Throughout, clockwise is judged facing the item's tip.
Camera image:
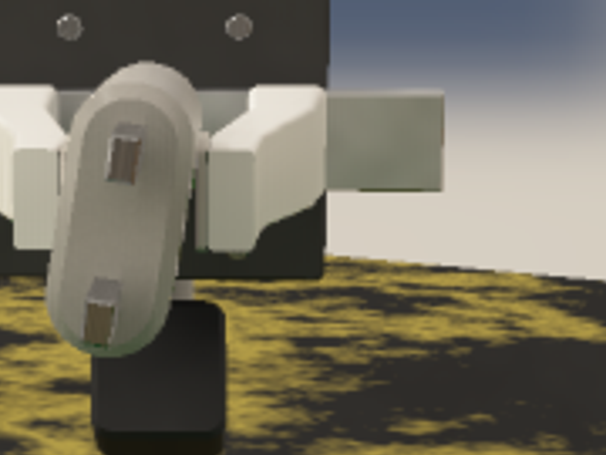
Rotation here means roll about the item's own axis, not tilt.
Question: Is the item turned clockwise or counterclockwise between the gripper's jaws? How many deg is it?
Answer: clockwise, 9 degrees
